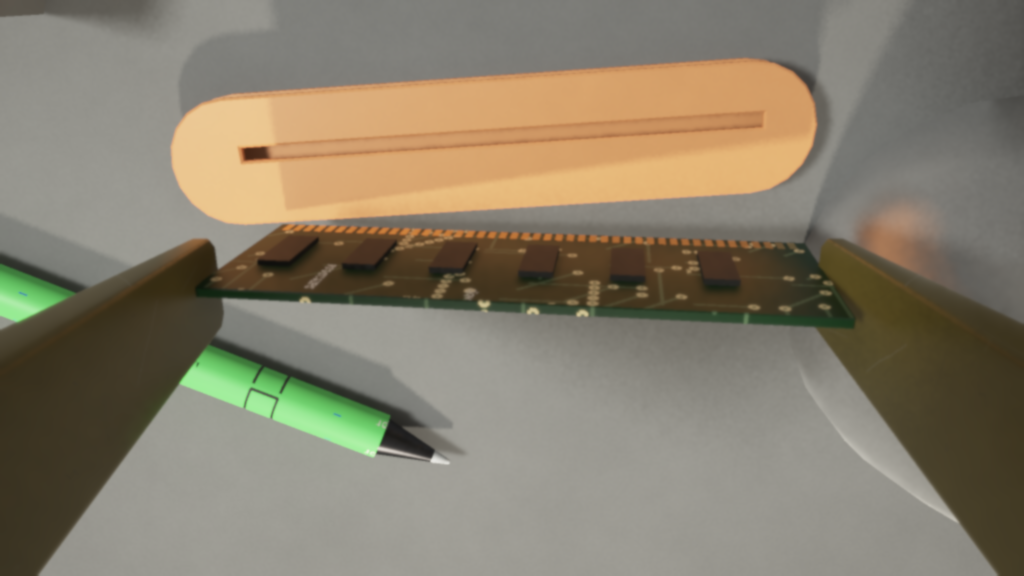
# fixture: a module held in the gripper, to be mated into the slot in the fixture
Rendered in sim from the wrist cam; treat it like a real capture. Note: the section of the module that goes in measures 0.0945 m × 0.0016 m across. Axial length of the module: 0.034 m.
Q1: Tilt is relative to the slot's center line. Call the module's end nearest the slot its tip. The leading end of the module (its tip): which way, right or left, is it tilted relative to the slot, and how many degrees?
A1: Right, 6°
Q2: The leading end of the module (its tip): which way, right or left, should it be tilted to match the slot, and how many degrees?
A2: Left, 6°
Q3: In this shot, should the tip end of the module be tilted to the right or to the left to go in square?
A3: It should be tilted to the left.
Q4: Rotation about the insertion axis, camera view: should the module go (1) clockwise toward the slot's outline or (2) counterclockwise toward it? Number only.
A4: 2
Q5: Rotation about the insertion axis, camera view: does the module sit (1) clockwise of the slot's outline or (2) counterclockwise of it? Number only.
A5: 1
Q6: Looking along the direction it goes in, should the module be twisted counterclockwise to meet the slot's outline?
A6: Yes.
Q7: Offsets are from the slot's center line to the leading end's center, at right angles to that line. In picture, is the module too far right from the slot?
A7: Yes
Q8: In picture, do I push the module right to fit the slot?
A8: No
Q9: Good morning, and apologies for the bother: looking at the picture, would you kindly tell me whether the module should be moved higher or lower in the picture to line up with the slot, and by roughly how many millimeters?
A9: Higher, by 16.6 mm
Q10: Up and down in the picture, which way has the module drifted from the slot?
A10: Down
